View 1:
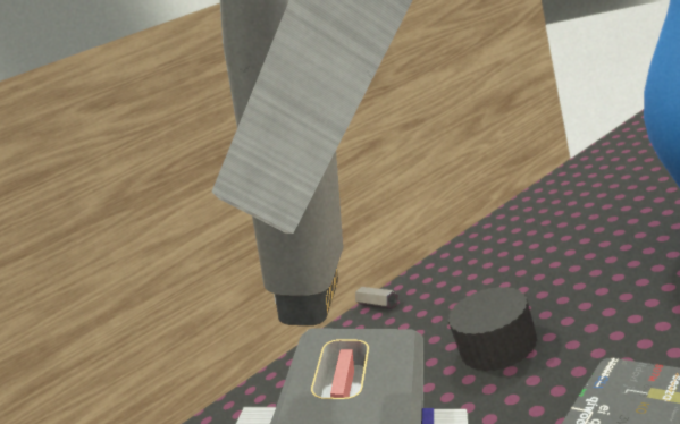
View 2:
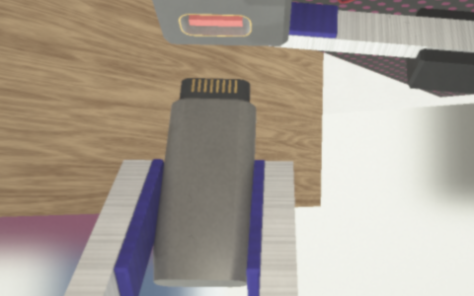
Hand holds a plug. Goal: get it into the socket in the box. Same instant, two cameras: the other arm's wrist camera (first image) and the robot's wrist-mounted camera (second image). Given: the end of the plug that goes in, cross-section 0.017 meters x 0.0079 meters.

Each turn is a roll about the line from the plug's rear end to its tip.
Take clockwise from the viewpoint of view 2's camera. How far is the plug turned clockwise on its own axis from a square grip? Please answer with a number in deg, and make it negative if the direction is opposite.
2
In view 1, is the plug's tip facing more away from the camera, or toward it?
Away
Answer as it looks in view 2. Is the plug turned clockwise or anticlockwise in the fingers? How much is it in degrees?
Clockwise, 2 deg
